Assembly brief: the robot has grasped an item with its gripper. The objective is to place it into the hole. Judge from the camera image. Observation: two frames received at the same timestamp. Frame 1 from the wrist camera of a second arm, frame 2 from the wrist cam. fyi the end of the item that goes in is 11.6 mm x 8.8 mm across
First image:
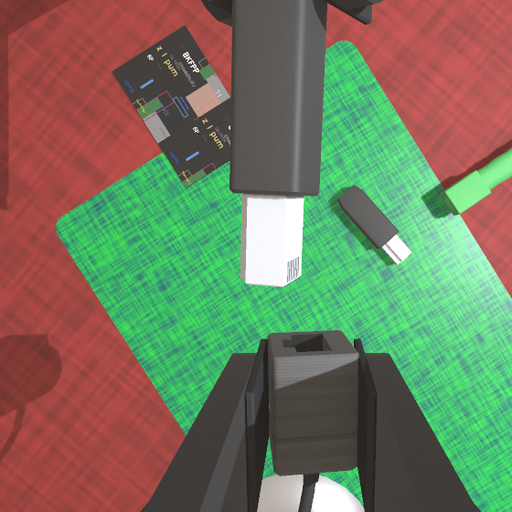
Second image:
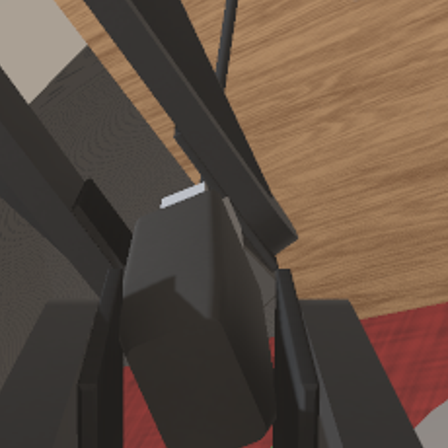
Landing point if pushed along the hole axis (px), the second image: (195, 200)
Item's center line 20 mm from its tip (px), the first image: (278, 164)
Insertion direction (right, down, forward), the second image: [-0.07, -0.14, 0.99]
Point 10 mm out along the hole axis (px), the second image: (214, 307)
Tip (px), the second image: (199, 225)

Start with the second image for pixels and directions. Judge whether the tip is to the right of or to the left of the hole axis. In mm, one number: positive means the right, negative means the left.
-0.5
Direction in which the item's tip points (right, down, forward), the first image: [-0.04, 0.99, 0.15]
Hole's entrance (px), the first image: (310, 342)

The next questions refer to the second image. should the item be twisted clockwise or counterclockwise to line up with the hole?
counterclockwise
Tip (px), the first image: (274, 280)
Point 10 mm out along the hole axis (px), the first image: (310, 294)
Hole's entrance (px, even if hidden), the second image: (210, 286)
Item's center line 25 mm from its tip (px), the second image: (198, 285)
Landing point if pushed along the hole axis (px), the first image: (276, 363)

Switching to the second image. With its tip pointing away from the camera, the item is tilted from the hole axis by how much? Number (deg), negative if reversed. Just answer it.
-1

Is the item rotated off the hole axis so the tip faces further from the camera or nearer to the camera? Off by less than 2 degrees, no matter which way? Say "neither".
neither

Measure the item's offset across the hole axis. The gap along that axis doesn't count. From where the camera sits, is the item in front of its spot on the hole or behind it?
in front

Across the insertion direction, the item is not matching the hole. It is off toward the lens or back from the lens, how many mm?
Toward the lens, 14.3 mm.

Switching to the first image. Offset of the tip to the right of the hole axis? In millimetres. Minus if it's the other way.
-6.6

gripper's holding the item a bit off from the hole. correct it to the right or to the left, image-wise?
to the right
